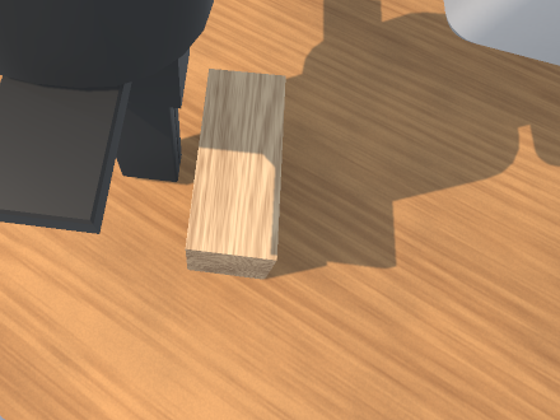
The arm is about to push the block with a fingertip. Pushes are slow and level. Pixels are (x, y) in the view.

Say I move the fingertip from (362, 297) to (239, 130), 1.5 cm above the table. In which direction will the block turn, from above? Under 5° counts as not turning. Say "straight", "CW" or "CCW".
CCW
